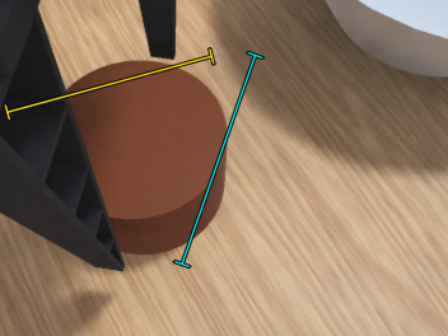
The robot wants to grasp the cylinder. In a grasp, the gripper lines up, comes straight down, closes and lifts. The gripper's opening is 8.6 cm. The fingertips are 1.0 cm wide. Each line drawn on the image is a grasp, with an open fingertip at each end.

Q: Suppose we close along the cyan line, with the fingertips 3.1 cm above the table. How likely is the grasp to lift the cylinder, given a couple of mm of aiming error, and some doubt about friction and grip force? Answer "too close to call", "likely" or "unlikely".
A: unlikely
